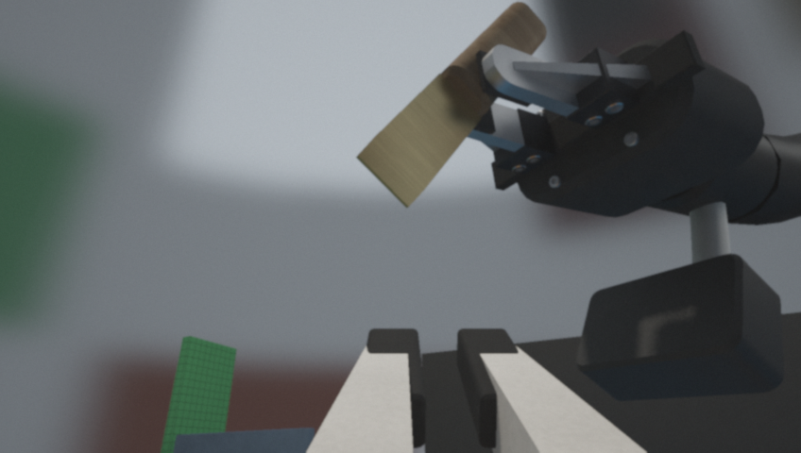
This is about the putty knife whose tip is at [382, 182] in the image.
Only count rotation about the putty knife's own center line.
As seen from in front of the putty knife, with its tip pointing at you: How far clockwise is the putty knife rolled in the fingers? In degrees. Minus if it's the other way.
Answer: 0
